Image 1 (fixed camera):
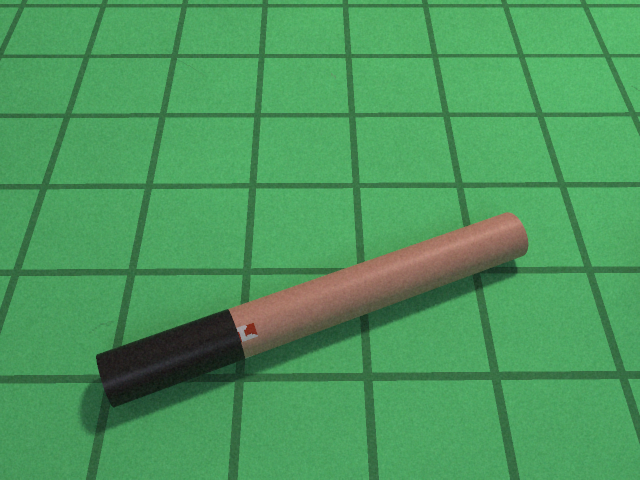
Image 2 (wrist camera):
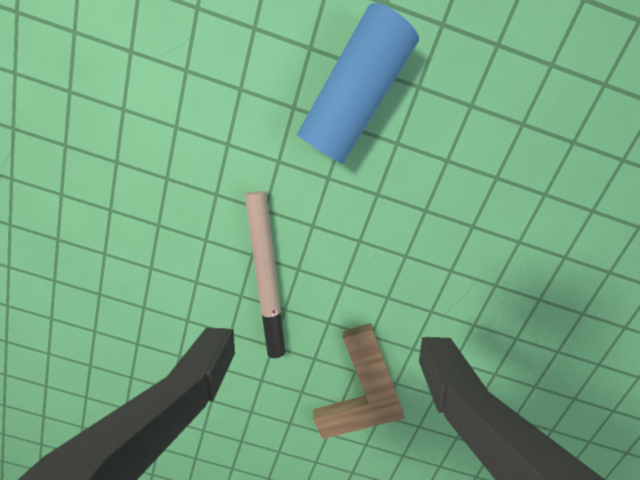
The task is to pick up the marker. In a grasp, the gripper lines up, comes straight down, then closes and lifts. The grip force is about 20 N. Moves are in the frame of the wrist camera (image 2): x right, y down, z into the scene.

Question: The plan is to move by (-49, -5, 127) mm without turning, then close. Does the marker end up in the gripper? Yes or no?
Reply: No

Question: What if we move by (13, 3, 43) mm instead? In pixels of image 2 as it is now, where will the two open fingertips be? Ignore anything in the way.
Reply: (280, 321) and (418, 326)
